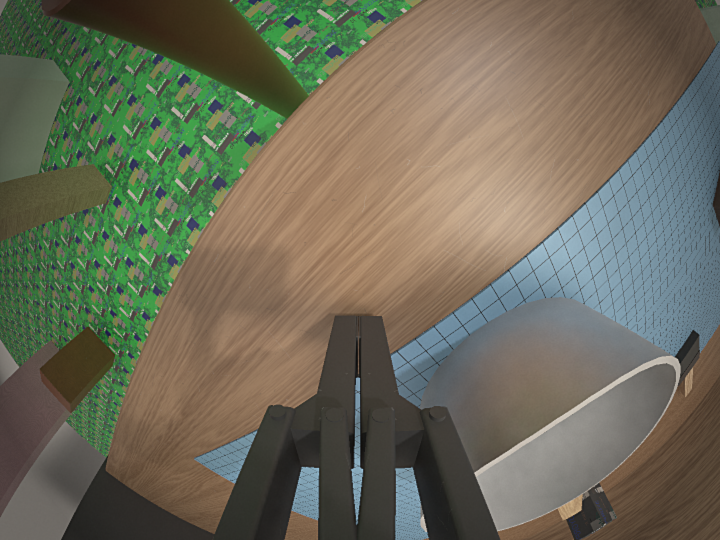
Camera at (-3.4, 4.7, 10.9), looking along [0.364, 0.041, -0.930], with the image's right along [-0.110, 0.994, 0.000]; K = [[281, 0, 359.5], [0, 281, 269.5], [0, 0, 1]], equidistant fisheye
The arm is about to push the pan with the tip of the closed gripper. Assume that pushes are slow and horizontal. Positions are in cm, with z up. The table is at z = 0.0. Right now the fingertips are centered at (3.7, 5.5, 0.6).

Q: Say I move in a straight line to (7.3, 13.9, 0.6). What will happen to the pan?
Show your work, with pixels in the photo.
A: The push goes from (358, 336) to (496, 392).
In the photo, it goes mostly right.
The center of mass is at (538, 424). Projected to the push's height, it's at (525, 401).
The push's line passes through the center of mass.
Pushing right, through the center of mass, slides it with almost no turn.
Answer: It slides along with almost no turn.

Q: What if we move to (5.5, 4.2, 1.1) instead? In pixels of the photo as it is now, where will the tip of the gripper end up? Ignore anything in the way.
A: (326, 369)

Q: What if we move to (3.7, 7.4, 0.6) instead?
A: (402, 339)
